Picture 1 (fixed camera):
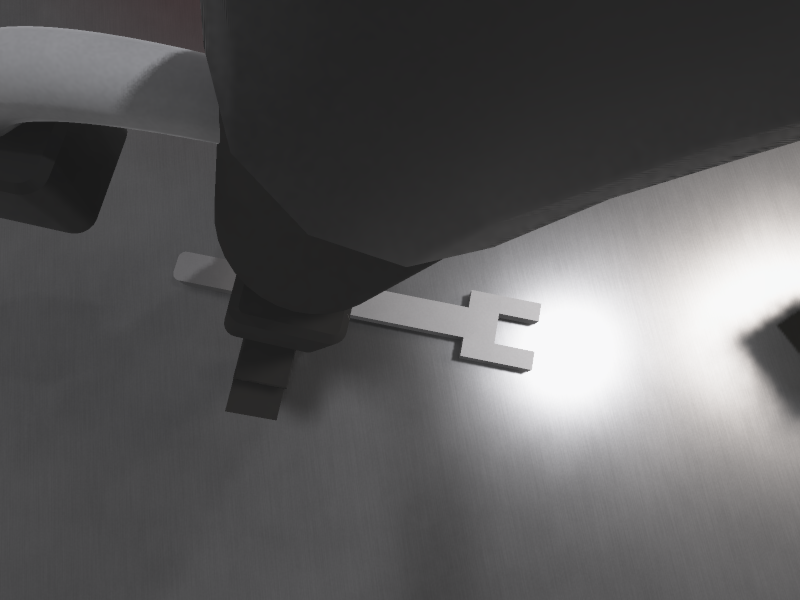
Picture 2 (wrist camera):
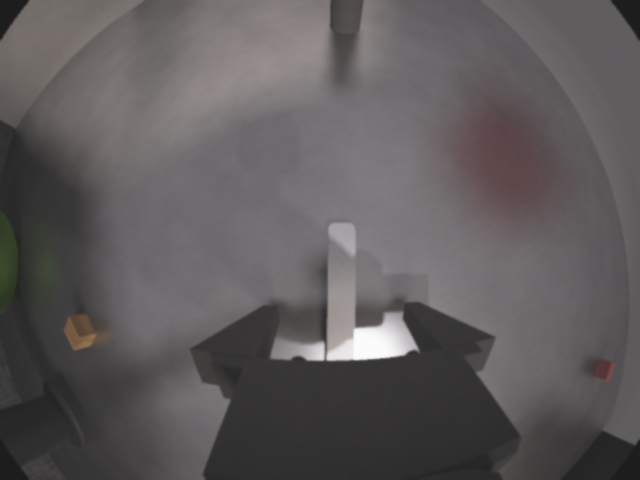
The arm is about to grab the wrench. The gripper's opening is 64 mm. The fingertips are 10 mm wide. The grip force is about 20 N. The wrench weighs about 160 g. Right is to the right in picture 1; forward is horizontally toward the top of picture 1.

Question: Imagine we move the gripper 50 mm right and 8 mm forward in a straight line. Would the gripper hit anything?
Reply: No
